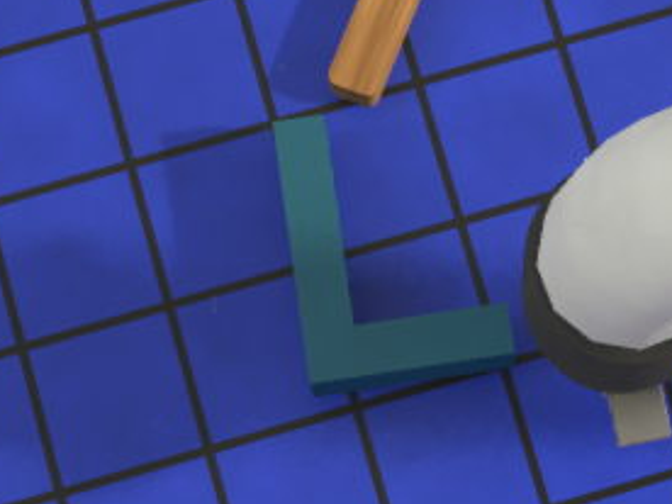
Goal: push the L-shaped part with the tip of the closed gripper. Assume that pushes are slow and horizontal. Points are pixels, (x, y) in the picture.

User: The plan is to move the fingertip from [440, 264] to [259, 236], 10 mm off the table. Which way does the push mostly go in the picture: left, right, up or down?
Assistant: left

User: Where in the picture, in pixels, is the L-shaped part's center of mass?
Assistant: [360, 288]

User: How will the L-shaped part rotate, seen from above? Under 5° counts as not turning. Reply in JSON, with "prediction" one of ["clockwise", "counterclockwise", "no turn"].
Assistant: {"prediction": "counterclockwise"}
